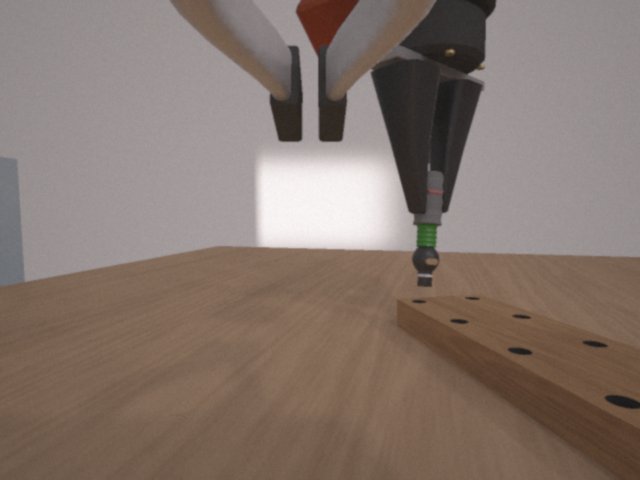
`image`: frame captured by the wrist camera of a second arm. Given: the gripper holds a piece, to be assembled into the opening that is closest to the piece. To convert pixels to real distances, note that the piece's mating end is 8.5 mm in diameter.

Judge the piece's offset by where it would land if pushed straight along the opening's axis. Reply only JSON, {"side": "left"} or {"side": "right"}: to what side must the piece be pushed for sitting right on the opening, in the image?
{"side": "left"}
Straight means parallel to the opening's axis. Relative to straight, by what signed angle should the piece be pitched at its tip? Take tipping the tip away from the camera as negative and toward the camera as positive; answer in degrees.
-11°
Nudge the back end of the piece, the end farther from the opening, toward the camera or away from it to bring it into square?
Toward the camera
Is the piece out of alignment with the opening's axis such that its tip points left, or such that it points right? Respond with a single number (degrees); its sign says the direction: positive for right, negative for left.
-2
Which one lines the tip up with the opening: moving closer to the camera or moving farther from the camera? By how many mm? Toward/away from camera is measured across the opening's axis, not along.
Unclear from this view: probably between 5 mm closer and 7 mm farther. I'd look again from closer, or from another side.
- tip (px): (424, 286)
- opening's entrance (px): (419, 301)
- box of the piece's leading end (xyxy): [417, 286, 431, 287]
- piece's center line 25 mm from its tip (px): (426, 243)
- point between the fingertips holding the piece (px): (428, 213)
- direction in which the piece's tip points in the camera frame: [-0.07, 0.99, -0.10]
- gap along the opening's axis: 9 mm
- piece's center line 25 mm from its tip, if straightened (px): (425, 243)
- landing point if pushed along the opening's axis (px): (424, 301)
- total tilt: 11°
